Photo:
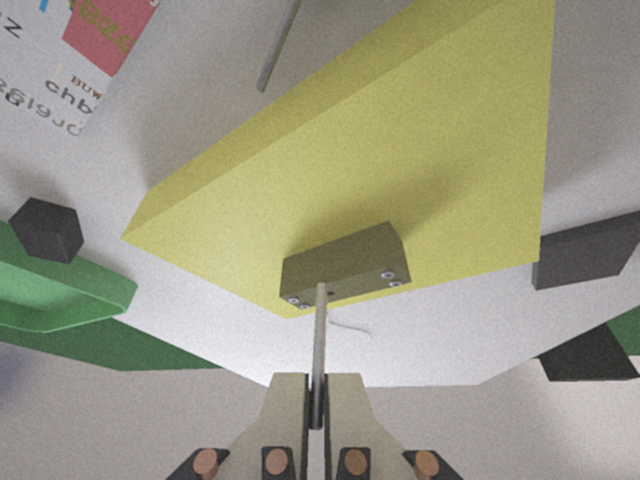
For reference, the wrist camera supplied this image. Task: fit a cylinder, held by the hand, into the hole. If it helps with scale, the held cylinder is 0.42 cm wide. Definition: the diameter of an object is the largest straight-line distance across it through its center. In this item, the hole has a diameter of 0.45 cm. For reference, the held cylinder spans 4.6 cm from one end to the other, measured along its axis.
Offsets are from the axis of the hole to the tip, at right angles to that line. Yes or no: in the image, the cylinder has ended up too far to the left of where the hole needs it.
Yes
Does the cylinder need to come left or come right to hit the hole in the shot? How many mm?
Right, 3.0 mm
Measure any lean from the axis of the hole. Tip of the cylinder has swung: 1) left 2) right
2
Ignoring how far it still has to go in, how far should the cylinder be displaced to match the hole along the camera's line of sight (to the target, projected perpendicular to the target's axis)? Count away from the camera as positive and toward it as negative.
+18.6 mm
